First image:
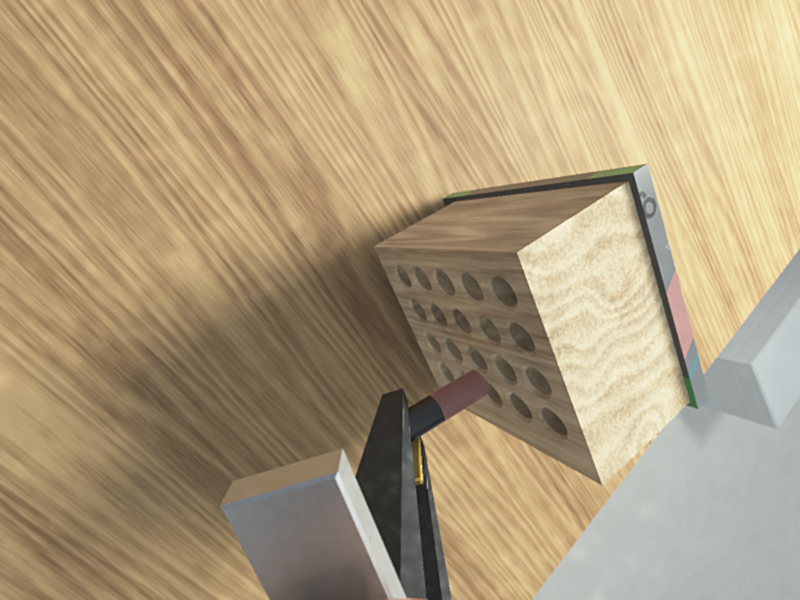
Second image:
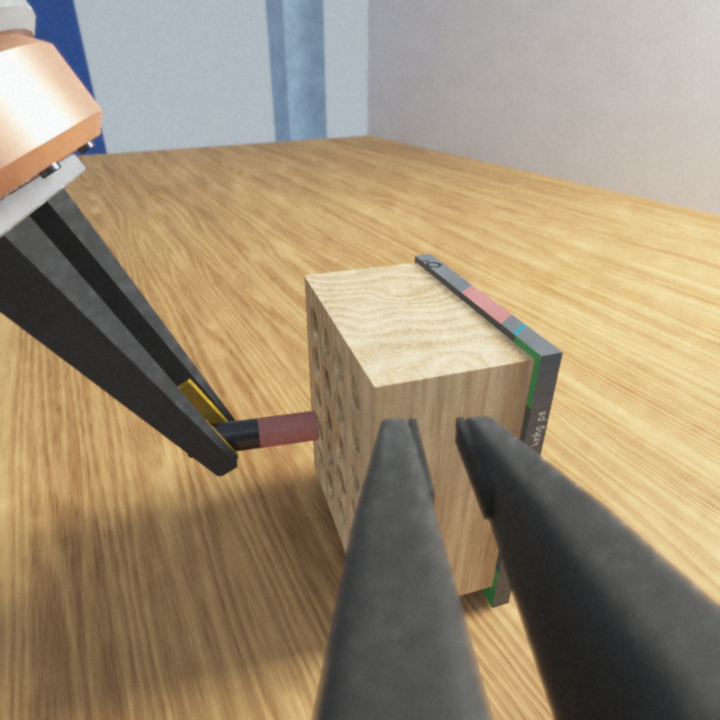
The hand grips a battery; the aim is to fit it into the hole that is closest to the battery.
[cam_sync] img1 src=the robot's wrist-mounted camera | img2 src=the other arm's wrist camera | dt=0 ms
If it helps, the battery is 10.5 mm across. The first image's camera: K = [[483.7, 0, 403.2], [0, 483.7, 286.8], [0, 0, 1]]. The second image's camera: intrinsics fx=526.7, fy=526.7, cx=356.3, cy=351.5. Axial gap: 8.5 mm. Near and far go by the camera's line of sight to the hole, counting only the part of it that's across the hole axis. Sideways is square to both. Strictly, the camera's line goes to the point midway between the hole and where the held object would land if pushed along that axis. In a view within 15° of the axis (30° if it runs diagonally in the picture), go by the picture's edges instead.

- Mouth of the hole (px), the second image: (338, 408)
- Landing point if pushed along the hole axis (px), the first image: (496, 369)
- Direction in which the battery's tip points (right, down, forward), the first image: [0.84, -0.40, 0.38]
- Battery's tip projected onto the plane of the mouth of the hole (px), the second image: (340, 420)
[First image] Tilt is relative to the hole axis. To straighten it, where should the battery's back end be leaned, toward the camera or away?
It should be leaned away from the camera.
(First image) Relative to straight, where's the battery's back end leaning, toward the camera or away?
It's leaning toward the camera.
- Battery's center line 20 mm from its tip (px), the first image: (435, 408)
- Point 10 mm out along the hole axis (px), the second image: (311, 413)
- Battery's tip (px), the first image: (479, 382)
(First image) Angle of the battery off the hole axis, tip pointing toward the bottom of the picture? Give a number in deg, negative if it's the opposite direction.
5
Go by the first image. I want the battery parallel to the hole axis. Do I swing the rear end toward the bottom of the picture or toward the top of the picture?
Down
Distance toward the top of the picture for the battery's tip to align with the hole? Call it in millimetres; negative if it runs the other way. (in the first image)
-1.6
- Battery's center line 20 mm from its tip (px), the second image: (259, 432)
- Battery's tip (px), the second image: (316, 425)
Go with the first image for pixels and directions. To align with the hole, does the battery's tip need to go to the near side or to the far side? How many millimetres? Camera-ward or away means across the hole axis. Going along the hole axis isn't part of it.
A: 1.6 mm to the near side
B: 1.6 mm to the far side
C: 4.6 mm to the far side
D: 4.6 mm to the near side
D
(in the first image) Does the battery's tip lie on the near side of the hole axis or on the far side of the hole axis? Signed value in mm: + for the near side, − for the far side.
-4.6
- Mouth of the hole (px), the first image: (503, 369)
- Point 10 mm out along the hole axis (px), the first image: (483, 385)
